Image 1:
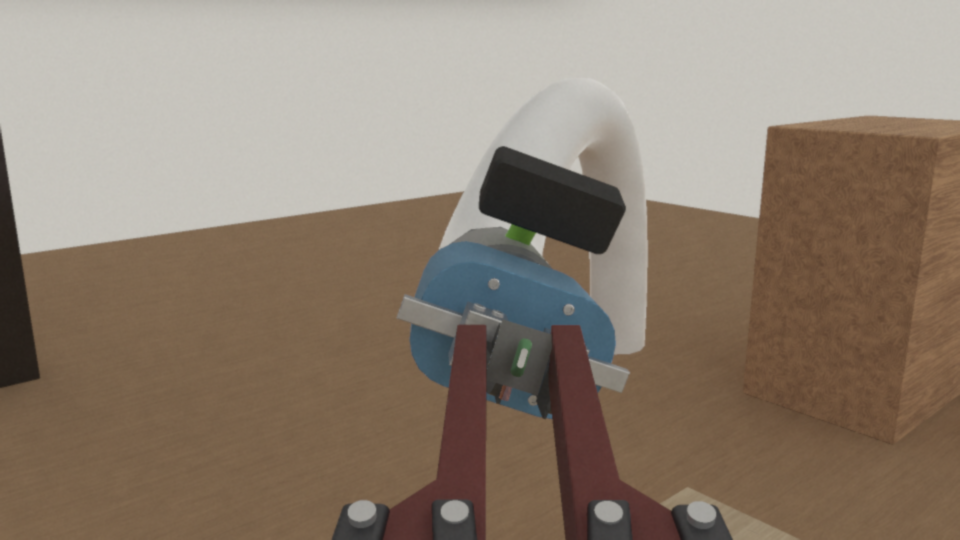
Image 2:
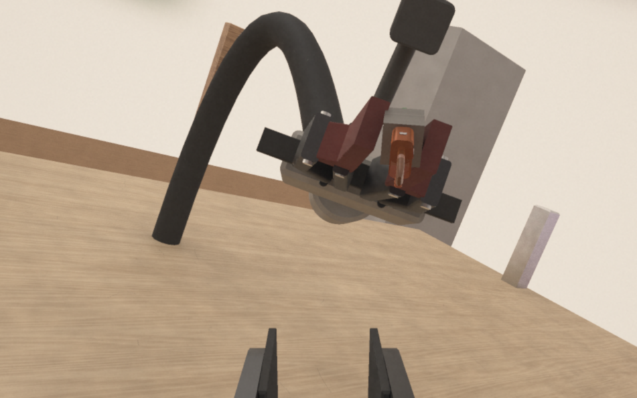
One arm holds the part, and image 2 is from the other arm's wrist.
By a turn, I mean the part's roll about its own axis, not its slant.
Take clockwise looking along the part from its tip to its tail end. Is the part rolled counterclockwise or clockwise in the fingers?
Counterclockwise

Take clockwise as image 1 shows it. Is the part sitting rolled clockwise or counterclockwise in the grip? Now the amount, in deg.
Clockwise, 17°
